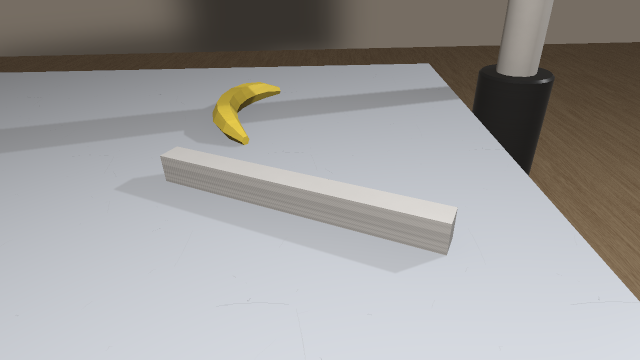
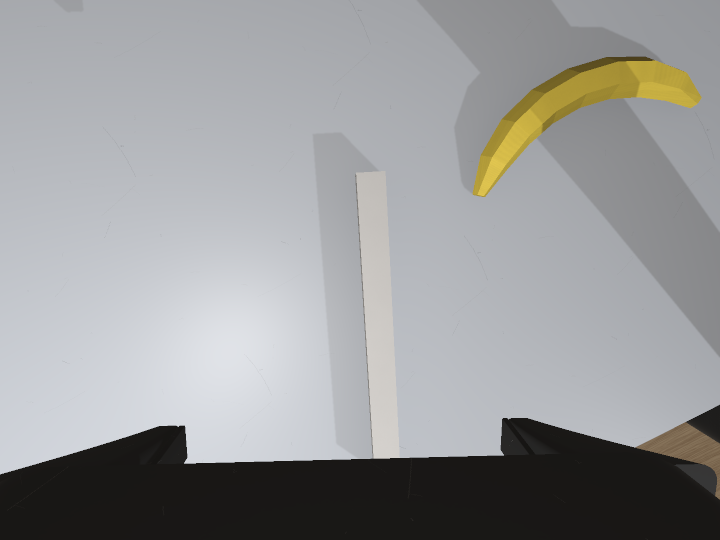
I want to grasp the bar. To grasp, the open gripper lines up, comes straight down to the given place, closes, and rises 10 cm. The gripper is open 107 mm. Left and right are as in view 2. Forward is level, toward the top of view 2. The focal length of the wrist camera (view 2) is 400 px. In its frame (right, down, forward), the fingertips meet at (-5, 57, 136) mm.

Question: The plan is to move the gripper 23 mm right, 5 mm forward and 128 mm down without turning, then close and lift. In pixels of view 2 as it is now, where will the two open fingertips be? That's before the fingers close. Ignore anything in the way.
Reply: (299, 320) and (461, 318)

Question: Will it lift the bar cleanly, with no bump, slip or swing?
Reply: No.

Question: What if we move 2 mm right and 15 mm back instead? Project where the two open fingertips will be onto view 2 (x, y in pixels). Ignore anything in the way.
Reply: (196, 480) and (504, 472)

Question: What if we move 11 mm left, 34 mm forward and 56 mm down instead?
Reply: (204, 303) and (435, 301)
